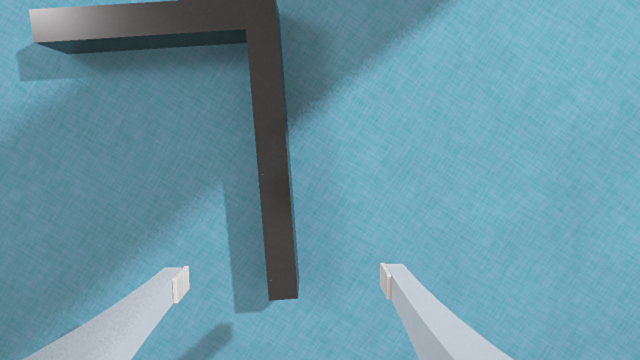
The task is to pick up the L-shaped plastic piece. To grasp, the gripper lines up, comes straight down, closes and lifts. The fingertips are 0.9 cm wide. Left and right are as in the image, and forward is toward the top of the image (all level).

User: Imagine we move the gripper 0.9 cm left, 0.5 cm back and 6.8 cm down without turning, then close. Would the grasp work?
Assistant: No
